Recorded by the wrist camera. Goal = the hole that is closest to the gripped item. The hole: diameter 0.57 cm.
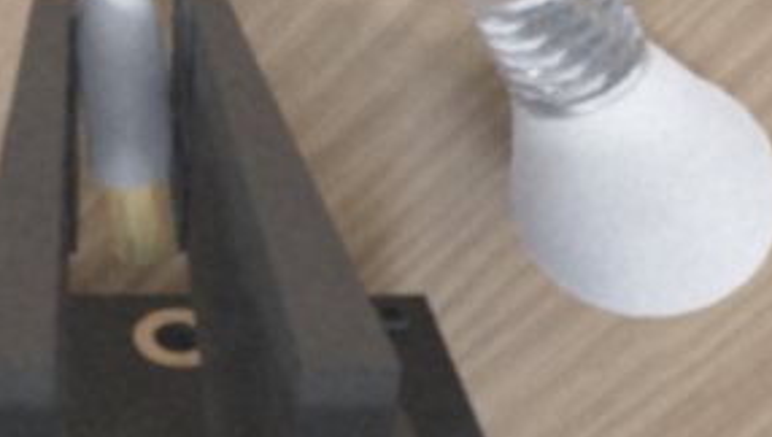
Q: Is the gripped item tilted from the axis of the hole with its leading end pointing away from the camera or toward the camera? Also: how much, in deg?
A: away, 1 degree
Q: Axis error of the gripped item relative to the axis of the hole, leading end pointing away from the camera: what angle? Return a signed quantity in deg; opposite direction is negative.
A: 1
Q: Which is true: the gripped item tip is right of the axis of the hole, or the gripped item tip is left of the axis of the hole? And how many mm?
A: left, 4.6 mm
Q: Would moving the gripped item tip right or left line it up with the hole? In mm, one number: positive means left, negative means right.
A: -4.6
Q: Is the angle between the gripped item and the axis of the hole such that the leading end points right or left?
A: right
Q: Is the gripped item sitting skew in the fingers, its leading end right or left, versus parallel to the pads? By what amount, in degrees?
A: right, 5 degrees
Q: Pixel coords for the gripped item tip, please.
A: [138, 253]
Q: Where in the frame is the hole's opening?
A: [178, 337]
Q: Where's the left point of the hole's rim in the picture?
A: [152, 335]
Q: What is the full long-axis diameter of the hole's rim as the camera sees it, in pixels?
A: 52 px
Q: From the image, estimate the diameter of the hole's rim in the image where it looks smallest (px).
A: 33 px
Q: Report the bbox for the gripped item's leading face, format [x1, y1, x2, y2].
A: [120, 243, 156, 264]
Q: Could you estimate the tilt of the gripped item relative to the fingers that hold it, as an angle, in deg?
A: 88 degrees
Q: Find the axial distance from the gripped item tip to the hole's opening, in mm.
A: 10.9 mm
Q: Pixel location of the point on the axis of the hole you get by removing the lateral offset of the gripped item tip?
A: [181, 255]
